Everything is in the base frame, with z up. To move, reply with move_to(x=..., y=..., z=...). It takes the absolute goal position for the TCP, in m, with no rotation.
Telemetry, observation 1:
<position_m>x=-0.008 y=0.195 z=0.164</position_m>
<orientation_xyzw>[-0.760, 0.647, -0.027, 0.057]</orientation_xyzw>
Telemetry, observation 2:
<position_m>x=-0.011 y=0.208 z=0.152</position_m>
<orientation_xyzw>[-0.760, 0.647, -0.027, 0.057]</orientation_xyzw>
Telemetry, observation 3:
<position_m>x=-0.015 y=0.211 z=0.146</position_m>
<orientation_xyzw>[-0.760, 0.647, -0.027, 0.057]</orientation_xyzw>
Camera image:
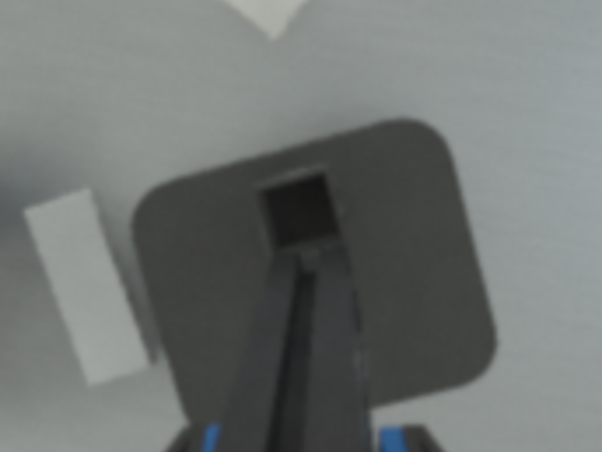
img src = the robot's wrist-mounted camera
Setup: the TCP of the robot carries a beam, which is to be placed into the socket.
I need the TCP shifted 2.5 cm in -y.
move_to(x=-0.015, y=0.186, z=0.146)
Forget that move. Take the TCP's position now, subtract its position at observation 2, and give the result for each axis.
x=-0.004 y=0.003 z=-0.006
